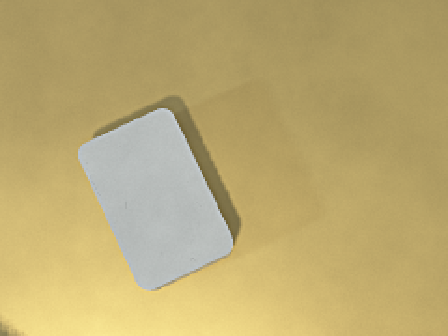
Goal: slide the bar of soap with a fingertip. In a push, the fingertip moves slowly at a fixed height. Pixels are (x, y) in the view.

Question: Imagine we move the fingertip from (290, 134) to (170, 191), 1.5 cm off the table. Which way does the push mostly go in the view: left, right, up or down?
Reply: left

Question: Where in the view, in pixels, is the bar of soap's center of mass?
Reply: (157, 201)

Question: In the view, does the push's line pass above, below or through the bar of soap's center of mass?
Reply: Through it

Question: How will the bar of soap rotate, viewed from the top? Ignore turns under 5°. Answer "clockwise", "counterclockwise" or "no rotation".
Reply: no rotation
